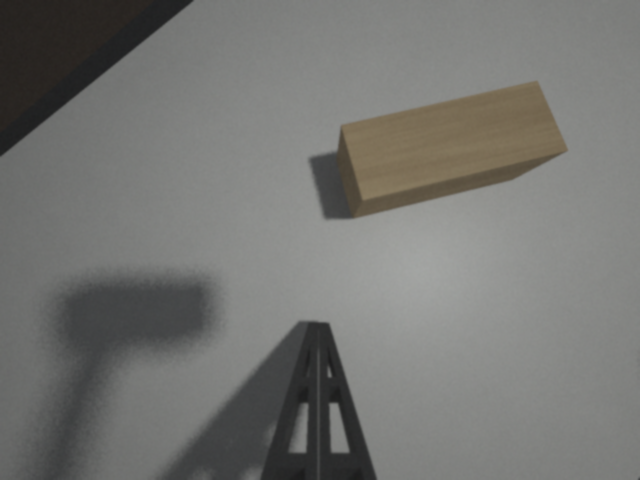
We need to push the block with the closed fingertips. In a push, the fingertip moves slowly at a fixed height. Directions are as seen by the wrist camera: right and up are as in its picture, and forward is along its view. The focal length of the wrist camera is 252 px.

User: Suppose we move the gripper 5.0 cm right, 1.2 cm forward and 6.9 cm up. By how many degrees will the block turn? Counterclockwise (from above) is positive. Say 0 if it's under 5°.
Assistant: -14

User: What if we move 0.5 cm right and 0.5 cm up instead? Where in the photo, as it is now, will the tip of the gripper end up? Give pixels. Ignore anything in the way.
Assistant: (331, 317)
